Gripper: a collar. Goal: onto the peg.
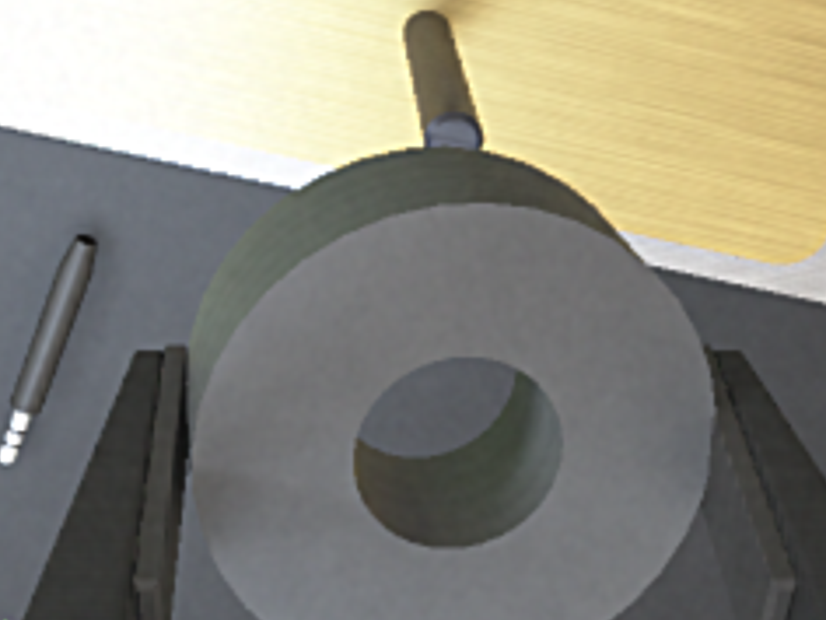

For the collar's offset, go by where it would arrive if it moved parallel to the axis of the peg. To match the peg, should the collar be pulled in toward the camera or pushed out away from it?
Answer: Pushed out
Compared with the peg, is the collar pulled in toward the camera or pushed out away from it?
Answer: Pulled in
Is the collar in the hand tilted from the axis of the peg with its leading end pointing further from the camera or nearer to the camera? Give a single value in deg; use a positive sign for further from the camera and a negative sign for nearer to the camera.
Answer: +2
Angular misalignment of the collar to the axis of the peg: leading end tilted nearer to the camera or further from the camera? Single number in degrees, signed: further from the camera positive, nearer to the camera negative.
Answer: +2
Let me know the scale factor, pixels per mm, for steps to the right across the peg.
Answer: 7.3
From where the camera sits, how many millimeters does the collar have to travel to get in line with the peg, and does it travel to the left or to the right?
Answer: 8 mm, to the right
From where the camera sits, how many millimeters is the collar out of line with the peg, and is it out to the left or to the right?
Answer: 8 mm, to the left
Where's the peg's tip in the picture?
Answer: (454, 142)
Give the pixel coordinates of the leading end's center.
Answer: (423, 371)
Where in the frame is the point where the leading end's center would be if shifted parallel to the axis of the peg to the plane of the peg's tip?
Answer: (386, 107)
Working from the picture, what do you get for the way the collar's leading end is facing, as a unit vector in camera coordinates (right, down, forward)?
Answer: [-0.12, -0.26, 0.96]
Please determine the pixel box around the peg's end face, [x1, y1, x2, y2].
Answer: [431, 120, 477, 163]
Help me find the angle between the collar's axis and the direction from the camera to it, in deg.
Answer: 29
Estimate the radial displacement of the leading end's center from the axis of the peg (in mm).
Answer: 11
